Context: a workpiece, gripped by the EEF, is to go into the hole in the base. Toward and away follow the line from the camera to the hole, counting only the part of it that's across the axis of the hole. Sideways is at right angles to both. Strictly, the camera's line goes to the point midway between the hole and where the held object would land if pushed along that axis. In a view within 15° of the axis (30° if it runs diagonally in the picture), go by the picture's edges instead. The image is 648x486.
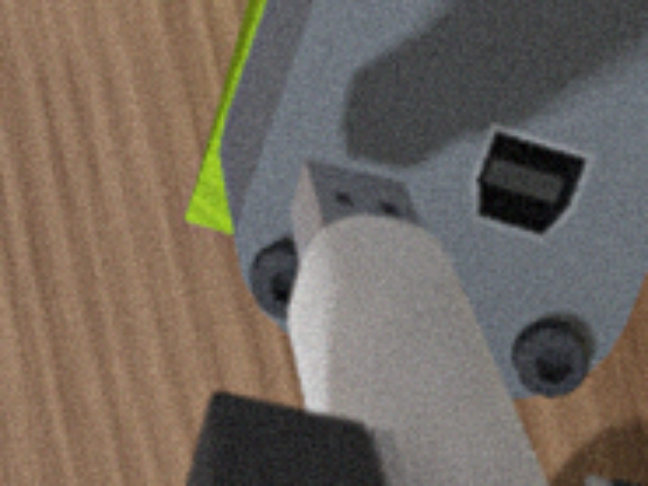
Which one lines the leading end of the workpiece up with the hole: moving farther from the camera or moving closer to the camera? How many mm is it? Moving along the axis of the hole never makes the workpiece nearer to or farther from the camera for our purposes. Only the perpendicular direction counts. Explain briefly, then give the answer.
Tip at (341, 210), hole at (526, 185)
Gap along the axis ≈ 8.3 mm
Pushed straight in, it lands at (325, 163)
Its miss has a component of 102.9 px closer to the camera
Scale that way ≈ 11.23 px/mm
Offset = 102.9 / 11.23 = 9.2 mm
=> 9.2 mm farther

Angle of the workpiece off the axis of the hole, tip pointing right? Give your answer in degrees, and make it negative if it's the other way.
1

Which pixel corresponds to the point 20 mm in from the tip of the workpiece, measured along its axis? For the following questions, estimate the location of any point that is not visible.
(390, 360)

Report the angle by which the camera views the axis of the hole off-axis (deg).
30

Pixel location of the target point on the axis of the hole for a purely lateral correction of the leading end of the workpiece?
(555, 233)
